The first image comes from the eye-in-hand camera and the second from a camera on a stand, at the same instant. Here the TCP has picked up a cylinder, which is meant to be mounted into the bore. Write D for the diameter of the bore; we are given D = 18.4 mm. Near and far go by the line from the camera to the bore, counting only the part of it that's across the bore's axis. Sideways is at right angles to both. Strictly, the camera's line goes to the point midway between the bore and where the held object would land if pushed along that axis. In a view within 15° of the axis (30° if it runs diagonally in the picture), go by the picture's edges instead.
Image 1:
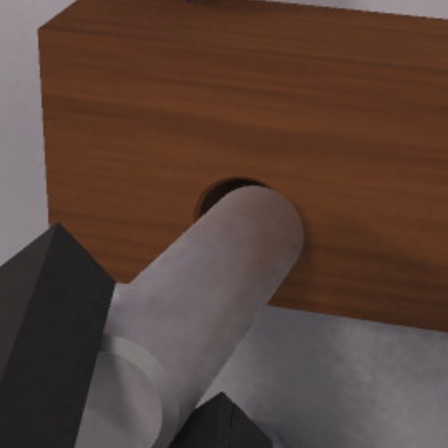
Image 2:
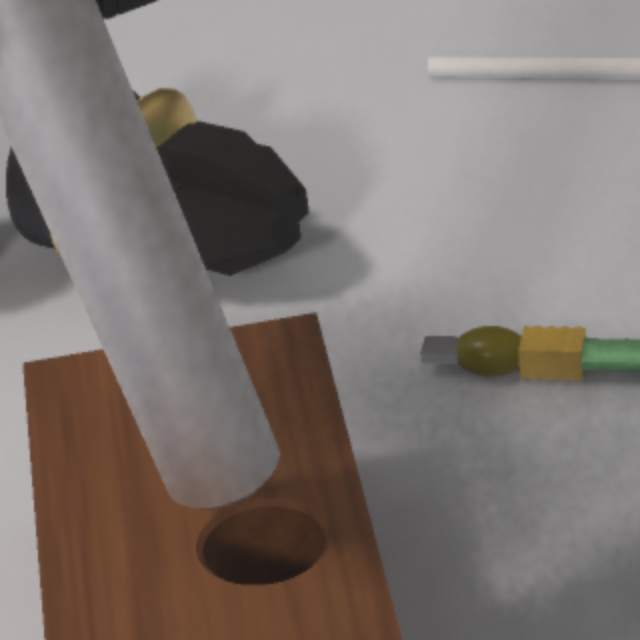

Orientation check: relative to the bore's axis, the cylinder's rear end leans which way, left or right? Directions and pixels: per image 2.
Left
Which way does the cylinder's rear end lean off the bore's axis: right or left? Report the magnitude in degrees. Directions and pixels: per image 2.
Left, 11°
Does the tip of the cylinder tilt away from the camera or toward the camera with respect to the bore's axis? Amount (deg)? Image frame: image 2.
Toward, 2°
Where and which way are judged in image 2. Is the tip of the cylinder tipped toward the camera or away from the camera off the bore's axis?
Toward
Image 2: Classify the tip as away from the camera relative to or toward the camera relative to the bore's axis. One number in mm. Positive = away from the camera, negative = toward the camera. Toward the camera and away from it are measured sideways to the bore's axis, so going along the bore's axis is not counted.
4.7
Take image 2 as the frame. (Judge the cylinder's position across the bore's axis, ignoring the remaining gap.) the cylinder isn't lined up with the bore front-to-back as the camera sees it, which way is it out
back, away from the camera
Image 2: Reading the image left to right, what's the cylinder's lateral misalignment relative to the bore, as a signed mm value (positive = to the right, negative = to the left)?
-3.9 mm
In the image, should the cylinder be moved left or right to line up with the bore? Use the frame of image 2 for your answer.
Right
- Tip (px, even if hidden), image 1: (257, 232)
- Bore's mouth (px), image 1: (244, 226)
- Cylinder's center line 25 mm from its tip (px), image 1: (225, 268)
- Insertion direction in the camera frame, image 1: [0.25, -0.50, 0.83]
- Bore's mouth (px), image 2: (263, 540)
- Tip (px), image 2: (226, 476)
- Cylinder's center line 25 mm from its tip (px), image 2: (168, 343)
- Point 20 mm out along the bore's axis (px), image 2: (246, 433)
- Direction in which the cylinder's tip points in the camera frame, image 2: [0.31, 0.74, 0.59]
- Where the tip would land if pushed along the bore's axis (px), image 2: (234, 525)
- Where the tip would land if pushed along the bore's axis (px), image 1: (269, 211)
